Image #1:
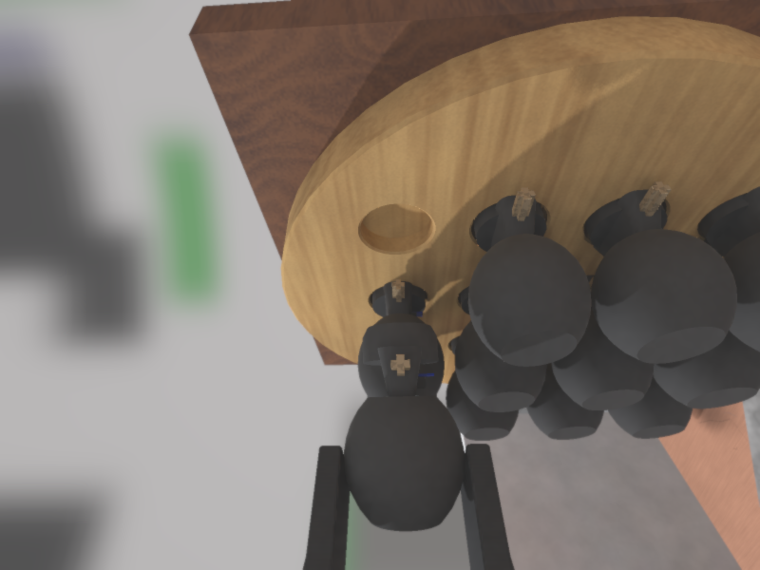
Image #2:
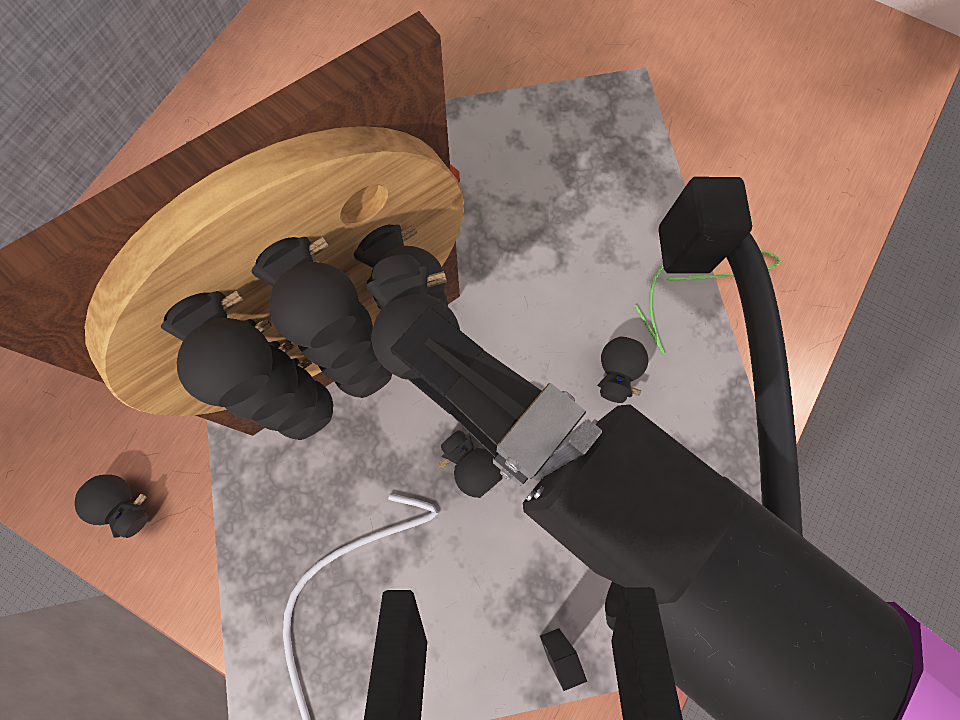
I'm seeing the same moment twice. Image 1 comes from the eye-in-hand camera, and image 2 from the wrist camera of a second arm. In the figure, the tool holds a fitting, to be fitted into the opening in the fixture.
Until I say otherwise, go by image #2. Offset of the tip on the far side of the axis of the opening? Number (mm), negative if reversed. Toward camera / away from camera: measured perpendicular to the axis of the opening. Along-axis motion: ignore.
-1.0
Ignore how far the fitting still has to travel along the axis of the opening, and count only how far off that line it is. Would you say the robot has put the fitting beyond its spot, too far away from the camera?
No
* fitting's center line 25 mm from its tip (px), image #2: (409, 316)
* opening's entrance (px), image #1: (396, 231)
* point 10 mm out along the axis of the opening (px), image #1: (397, 255)
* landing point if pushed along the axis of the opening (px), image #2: (354, 211)
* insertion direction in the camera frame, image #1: [0.00, -0.82, 0.57]
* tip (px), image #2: (394, 265)
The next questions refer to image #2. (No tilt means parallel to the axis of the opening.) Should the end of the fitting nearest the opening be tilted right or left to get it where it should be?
left
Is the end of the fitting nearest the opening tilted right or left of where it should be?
right
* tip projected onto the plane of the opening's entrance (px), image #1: (396, 241)
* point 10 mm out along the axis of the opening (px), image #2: (376, 221)
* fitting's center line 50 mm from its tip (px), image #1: (406, 517)
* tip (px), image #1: (399, 328)
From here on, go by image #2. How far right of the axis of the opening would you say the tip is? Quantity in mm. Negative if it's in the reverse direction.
-5.4
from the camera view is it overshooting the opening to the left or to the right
to the left
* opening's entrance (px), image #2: (364, 205)
